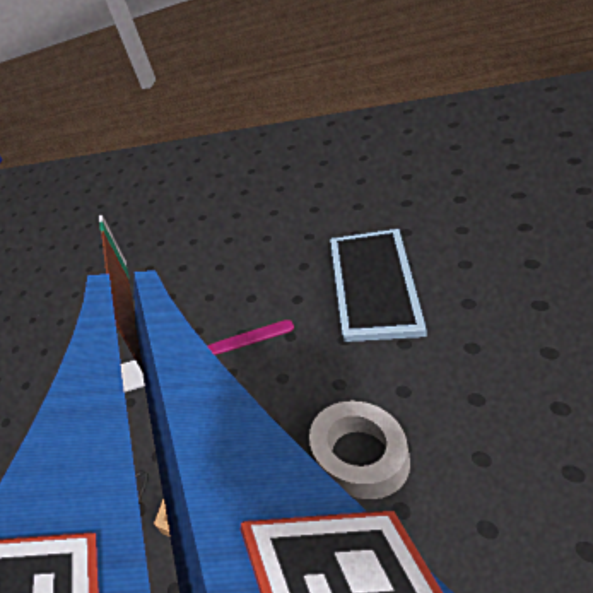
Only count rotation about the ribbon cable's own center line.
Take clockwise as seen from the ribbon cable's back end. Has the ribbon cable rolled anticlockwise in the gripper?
Yes
